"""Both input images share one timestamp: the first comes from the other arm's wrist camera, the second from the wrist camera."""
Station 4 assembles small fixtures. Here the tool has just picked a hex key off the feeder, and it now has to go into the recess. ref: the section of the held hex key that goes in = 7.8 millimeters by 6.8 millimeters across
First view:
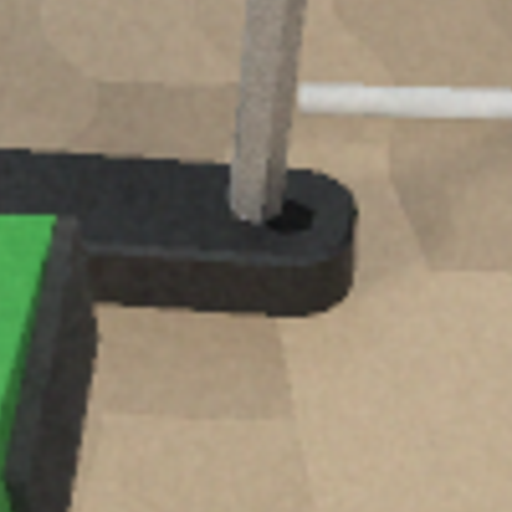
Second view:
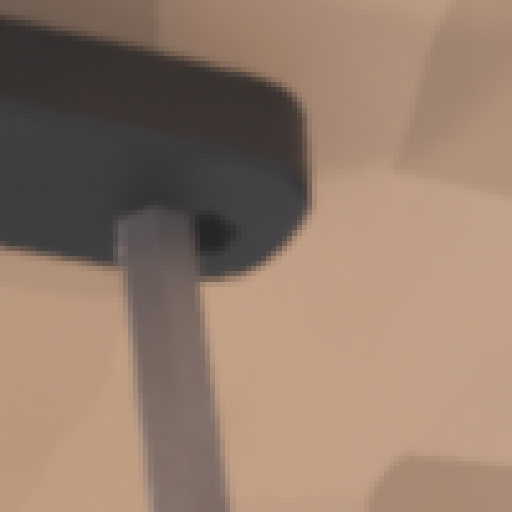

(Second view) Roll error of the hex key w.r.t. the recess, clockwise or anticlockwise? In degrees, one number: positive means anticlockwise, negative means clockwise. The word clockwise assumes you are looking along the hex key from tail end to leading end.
19
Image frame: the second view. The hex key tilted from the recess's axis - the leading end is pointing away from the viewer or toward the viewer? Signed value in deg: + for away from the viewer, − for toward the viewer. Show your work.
If it were straight, the hex key would be seen about 56° from end-on
It's seen about 58° from end-on
Its tail end leans 58 - 56 = 2° away from the viewer, so its leading end points toward the viewer
So: -2
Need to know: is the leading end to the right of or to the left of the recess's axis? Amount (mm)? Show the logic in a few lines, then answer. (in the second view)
Leading end at (153, 224), recess at (198, 234)
Gap along the axis ≈ 0.5 mm
Pushed straight in, it lands at (152, 220)
Its miss has a component of 45.0 px to the left
Scale that way ≈ 10.47 px/mm
Offset = 45.0 / 10.47 = 4.3 mm
So: Left, 4.3 mm
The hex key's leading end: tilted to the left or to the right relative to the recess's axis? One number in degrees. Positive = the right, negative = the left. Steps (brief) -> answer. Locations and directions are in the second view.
Leading end at (153, 224)
20 mm back along its center line: (176, 411)
If it were straight, that would be at (157, 409)
The difference has a component of 18.9 px to the right
At about 11.19 px/mm, that's 18.9 / 11.19 = 1.7 mm
Its tail end leans asin(1.7 / 20) = 5° that way, so its leading end points to the left
So: -5
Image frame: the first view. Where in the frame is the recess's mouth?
(288, 217)
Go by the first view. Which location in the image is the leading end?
(253, 208)
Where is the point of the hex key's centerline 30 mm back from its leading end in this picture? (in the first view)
(273, 29)
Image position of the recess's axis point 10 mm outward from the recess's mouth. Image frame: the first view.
(289, 160)
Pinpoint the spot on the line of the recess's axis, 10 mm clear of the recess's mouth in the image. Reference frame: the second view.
(202, 323)
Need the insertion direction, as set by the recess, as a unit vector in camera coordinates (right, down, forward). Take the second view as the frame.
[-0.03, -0.92, 0.38]
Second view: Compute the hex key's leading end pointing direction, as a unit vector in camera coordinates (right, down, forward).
[-0.12, -0.93, 0.35]
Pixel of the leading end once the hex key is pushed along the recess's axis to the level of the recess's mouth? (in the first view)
(253, 211)
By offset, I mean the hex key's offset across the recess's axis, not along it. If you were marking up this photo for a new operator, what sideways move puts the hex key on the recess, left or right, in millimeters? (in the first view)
Right, 4.9 mm
